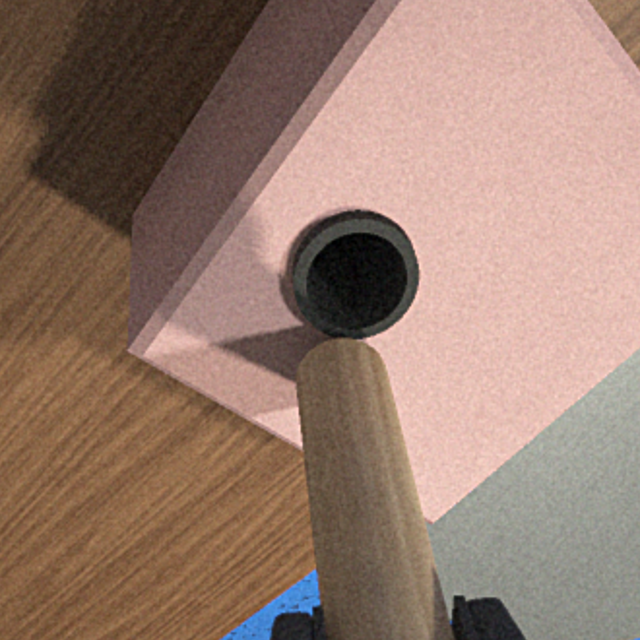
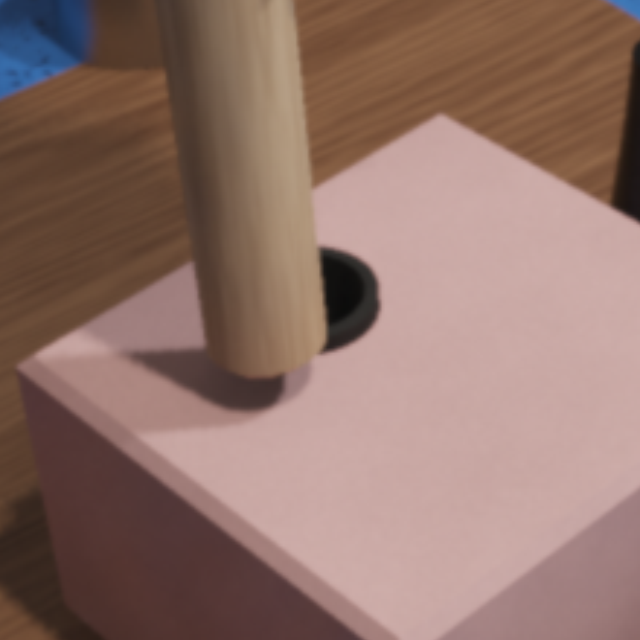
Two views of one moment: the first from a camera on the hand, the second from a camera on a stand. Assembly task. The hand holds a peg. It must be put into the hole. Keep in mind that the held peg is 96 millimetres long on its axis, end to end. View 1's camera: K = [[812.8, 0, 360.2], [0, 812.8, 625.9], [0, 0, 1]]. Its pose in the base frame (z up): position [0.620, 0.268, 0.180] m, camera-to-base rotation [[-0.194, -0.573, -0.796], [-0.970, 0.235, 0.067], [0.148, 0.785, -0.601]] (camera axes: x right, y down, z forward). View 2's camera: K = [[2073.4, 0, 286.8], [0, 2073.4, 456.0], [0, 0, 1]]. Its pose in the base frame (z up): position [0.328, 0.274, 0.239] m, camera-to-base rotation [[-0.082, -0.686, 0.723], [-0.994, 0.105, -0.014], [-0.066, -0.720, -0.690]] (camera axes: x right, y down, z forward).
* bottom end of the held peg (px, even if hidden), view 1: [341, 377]
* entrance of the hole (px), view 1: [357, 283]
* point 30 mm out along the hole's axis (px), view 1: [388, 399]
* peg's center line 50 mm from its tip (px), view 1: [378, 585]
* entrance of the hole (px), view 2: [305, 291]
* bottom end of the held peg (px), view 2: [266, 344]
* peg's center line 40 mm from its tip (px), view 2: [232, 74]
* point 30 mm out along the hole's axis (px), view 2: [291, 107]
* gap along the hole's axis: 3.3 mm
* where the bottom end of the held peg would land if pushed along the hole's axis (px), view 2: [268, 363]
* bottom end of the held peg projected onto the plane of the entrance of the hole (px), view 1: [338, 366]
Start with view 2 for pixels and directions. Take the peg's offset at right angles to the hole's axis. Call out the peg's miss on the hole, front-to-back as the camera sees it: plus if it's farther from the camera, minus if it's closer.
-14.3 mm
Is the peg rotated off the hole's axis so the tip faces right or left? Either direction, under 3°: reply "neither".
neither
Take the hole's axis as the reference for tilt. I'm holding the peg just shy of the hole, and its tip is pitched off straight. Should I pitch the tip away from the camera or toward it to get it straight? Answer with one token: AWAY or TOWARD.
AWAY
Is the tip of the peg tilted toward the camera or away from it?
toward
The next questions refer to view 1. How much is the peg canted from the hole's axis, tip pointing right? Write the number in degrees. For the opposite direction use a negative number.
1
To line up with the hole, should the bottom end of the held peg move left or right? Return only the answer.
right
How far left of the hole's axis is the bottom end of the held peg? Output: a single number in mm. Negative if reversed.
6.3
